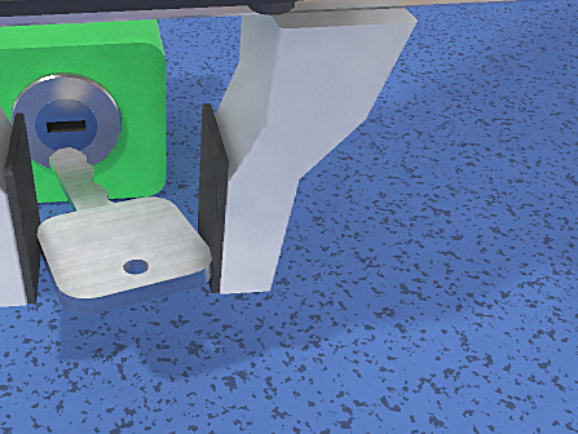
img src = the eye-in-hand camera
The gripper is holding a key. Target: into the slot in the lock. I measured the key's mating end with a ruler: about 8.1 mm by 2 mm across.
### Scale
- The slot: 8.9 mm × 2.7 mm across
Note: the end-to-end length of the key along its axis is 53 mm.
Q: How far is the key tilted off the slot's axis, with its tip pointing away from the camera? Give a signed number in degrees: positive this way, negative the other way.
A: +9
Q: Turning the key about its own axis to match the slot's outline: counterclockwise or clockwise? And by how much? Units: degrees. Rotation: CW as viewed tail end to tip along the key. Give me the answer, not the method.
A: 0°
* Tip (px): [64, 152]
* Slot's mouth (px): [66, 126]
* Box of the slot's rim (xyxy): [46, 120, 86, 132]
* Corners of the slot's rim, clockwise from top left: [46, 122], [85, 120], [86, 130], [47, 132]
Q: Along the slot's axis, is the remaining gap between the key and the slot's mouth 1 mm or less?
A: No
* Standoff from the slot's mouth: 10.7 mm
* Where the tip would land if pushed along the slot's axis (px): [66, 127]
